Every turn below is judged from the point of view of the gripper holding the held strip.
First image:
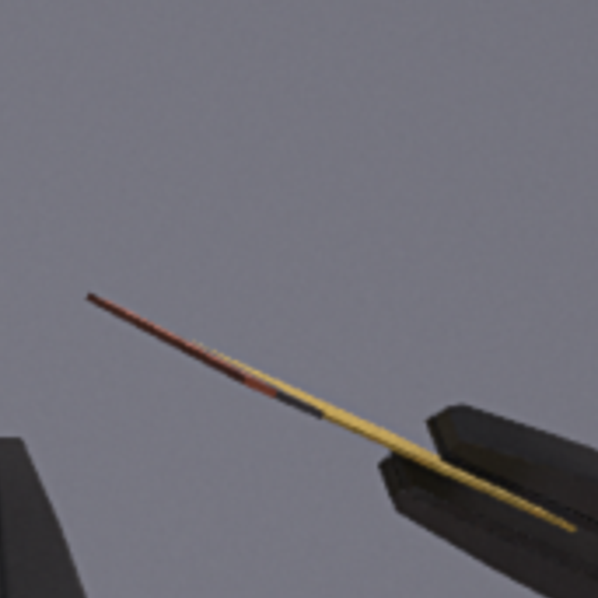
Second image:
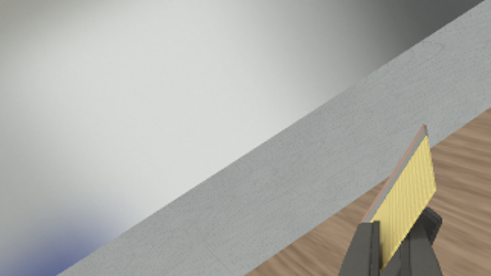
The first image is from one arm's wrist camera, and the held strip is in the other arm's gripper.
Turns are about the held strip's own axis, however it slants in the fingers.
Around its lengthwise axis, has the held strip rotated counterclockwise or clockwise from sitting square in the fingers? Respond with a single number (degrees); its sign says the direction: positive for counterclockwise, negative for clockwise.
-32
